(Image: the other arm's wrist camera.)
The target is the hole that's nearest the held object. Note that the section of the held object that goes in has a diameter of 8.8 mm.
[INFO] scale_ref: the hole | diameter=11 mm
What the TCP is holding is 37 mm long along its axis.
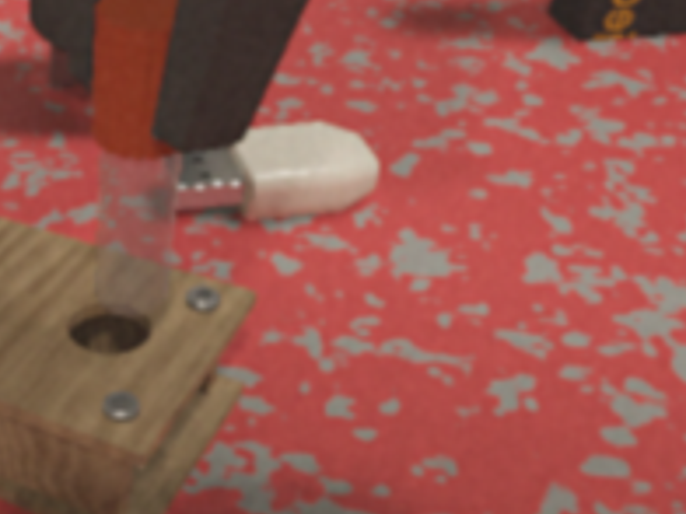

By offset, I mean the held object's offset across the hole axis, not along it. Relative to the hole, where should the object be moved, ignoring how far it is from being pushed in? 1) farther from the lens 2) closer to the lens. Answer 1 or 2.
1

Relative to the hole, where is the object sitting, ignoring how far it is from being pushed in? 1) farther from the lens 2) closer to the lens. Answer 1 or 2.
2

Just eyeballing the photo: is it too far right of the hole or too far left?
It's too far right.

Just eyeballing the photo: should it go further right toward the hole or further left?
It should go further left.

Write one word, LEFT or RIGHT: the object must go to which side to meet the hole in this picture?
LEFT
